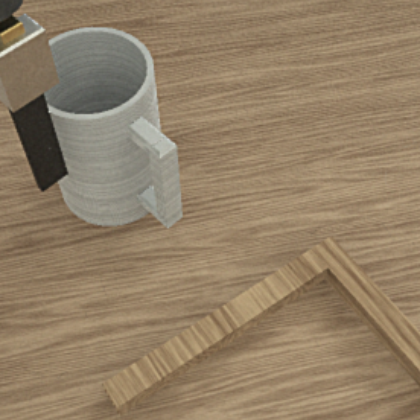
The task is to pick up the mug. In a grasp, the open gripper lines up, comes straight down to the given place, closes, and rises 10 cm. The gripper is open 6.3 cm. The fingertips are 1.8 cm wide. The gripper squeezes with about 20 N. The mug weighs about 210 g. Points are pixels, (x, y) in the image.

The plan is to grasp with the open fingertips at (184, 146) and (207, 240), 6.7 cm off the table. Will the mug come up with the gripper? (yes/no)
no
